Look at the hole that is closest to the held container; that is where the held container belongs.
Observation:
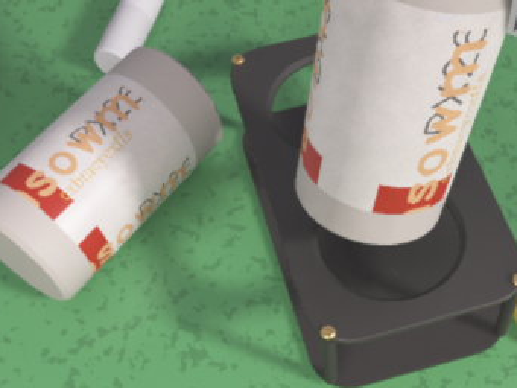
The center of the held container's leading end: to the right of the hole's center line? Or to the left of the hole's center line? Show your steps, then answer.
Bottom at (367, 197), hole at (388, 234)
Gap along the axis ≈ 16.9 mm
Pushed straight in, it lands at (367, 227)
Its miss has a component of 22.2 px to the left
Scale that way ≈ 2.82 px/mm
Offset = 22.2 / 2.82 = 7.9 mm
Final answer: Left

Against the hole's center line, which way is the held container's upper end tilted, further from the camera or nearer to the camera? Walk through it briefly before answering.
Bottom at (367, 197)
50 mm back along its center line: (403, 60)
If it were straight, that would be at (371, 84)
The difference has a component of 30.9 px further from the camera
At about 2.65 px/mm, that's 30.9 / 2.65 = 11.7 mm
Its upper end leans asin(11.7 / 50) = 14° that way, so its bottom points nearer to the camera
Final answer: Further

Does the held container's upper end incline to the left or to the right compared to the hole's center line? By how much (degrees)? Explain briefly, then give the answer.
Bottom at (367, 197)
50 mm back along its center line: (403, 60)
If it were straight, that would be at (371, 84)
The difference has a component of 30.9 px to the right
At about 3.58 px/mm, that's 30.9 / 3.58 = 8.6 mm
Its upper end leans asin(8.6 / 50) = 10° that way, so its bottom points to the left
Final answer: Right, 10°

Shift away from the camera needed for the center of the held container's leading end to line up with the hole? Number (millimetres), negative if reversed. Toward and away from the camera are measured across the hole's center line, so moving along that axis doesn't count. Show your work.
Bottom at (367, 197), hole at (388, 234)
Gap along the axis ≈ 16.9 mm
Pushed straight in, it lands at (367, 227)
Its miss has a component of 6.1 px further from the camera
Scale that way ≈ 2.34 px/mm
Offset = 6.1 / 2.34 = 2.6 mm
Final answer: -2.6
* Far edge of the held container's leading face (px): (368, 156)
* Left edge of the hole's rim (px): (317, 230)
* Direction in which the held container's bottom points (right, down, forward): [-0.17, 0.61, 0.77]
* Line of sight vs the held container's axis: 52°
